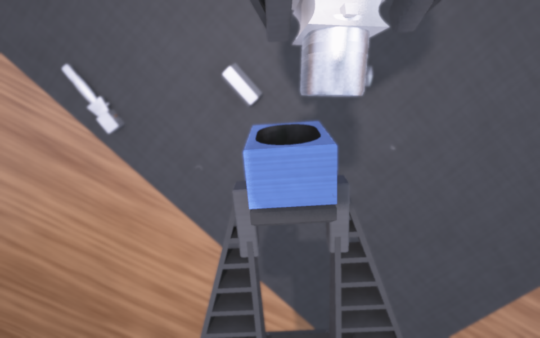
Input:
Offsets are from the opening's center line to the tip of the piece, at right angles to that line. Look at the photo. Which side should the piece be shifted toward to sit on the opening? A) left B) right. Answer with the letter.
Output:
A

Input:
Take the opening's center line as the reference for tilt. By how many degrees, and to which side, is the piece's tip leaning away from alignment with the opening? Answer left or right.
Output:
4.5 degrees, left

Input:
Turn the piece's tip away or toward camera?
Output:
away

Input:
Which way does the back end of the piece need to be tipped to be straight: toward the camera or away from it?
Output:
The back end needs to be tipped toward the camera.
